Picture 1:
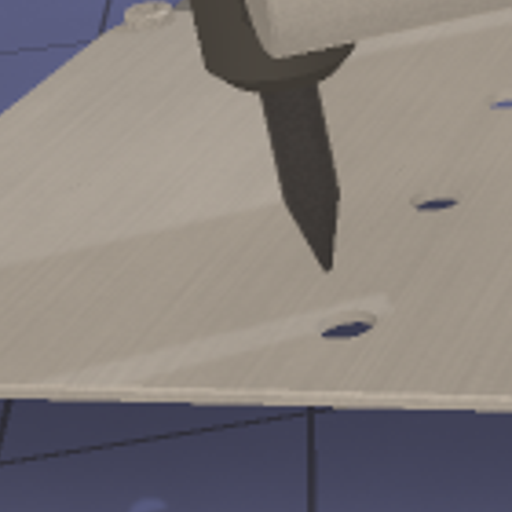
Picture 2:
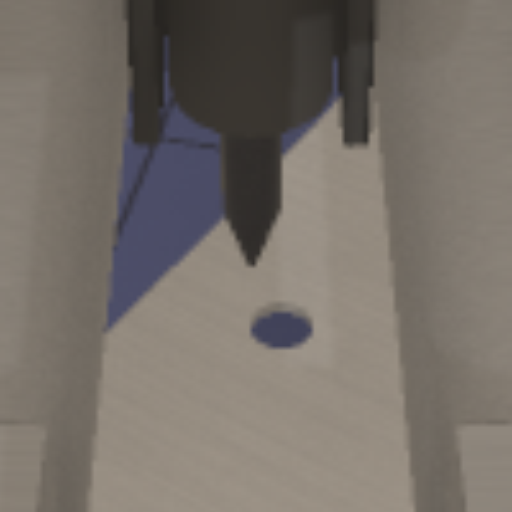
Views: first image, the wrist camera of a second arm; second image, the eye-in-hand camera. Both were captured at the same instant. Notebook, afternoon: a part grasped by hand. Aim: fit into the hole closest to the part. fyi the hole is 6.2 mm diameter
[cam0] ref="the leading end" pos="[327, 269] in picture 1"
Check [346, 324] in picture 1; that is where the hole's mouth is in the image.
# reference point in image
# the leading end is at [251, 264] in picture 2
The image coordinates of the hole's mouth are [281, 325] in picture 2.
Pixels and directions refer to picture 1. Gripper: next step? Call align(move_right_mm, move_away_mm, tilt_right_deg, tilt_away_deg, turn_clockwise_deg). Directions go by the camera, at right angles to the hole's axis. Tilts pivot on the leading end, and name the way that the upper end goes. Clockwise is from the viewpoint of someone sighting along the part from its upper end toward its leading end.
align(0.8, 3.0, 1, 0, 0)
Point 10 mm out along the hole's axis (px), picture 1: [329, 237]
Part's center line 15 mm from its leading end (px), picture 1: [298, 132]
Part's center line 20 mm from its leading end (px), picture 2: [251, 111]
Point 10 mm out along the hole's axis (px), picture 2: [282, 259]
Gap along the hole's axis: 8.0 mm
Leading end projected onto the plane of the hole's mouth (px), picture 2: [251, 316]
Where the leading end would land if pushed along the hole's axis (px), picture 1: [341, 339]
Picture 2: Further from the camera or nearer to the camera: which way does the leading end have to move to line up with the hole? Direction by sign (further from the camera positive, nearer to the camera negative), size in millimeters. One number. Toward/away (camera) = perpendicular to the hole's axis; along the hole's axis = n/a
-1.2
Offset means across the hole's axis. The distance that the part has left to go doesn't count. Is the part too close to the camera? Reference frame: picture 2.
No.
